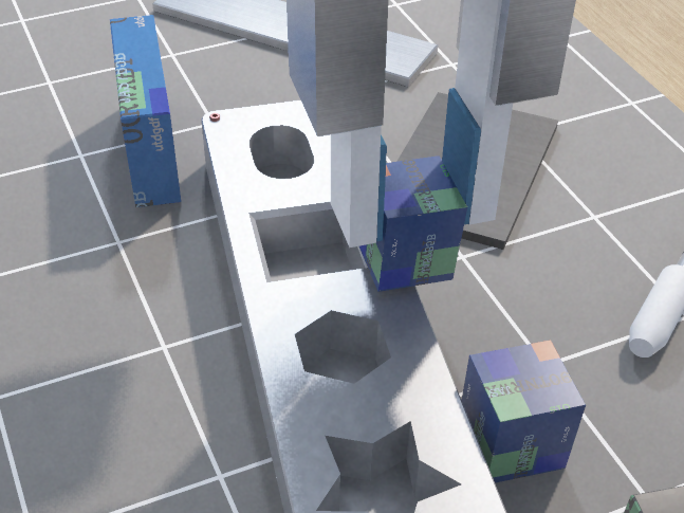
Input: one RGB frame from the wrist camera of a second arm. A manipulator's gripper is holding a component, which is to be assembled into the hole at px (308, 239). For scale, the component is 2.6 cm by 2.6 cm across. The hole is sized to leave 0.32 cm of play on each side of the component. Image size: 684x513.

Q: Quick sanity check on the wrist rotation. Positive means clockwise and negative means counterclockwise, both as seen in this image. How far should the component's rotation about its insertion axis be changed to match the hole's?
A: 3°

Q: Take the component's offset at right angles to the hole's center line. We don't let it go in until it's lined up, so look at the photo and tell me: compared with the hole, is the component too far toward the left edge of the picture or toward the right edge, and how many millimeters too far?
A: Toward the right edge, 32.5 mm

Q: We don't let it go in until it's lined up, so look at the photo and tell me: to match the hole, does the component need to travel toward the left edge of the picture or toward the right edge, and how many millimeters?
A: Toward the left edge, 32.5 mm

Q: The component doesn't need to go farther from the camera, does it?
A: Yes, it does.

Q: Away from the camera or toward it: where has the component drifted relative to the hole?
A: Toward it

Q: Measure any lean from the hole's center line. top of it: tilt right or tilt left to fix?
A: left

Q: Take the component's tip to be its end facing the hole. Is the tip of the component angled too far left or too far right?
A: Too far left

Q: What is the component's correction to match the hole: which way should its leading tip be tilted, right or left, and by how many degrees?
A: Right, 2 degrees
